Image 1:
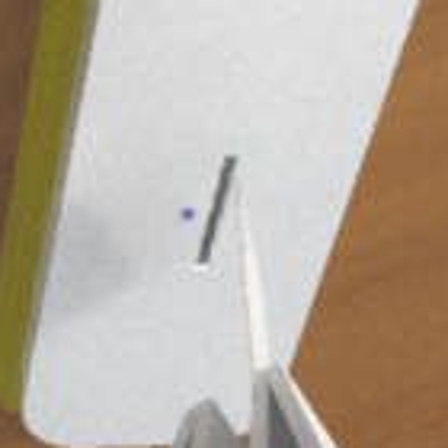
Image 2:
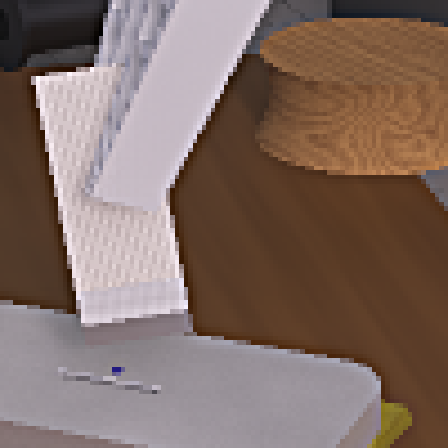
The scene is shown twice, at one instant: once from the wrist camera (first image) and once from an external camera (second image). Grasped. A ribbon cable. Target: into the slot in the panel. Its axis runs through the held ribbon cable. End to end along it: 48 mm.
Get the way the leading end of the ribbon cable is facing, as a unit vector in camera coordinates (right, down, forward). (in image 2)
[0.17, 0.91, 0.38]

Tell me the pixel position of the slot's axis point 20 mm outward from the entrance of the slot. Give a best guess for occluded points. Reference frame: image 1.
(248, 329)

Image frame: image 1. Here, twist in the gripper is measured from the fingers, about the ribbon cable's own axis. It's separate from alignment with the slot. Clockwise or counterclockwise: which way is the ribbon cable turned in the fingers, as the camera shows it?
clockwise

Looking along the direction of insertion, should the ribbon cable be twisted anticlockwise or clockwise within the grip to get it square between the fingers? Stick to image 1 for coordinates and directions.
anticlockwise

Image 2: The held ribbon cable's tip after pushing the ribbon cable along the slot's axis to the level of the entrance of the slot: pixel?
(142, 389)

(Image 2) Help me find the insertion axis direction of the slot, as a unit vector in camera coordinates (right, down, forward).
[0.04, 0.85, 0.53]

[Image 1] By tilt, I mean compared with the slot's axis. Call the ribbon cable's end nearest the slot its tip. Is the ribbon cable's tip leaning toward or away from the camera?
It's leaning toward the camera.

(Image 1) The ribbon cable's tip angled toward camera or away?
toward

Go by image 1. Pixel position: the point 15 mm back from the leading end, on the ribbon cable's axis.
(256, 335)

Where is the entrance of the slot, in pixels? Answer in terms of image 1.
(216, 213)

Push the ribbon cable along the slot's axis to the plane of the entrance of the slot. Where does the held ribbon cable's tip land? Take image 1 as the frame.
(230, 173)

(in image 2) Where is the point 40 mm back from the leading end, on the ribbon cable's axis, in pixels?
(96, 116)

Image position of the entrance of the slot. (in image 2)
(107, 381)

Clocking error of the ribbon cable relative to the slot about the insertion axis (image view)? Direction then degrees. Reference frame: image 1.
CCW 23 deg

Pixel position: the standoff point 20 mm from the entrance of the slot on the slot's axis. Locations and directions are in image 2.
(100, 280)

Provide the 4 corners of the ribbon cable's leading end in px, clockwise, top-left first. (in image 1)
(231, 179), (239, 177), (260, 269), (253, 270)

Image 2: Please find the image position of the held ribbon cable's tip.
(139, 338)

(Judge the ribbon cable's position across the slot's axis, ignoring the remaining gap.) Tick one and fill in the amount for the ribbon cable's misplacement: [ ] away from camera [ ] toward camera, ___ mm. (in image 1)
Toward camera, 6.2 mm

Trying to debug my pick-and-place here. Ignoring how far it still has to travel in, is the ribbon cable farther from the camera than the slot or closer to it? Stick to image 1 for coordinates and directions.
Closer

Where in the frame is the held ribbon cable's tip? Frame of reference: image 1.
(246, 226)

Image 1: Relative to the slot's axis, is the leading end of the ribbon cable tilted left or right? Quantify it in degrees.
Right, 9 deg

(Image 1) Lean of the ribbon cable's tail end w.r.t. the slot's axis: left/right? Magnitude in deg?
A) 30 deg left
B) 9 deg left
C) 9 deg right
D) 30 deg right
B

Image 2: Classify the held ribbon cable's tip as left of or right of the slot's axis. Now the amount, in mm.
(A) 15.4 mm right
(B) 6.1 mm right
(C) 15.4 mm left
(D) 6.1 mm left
B

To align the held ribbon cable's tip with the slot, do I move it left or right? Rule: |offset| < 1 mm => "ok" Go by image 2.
Left

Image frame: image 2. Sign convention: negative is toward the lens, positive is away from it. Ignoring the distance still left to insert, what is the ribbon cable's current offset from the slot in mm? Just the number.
-3.5
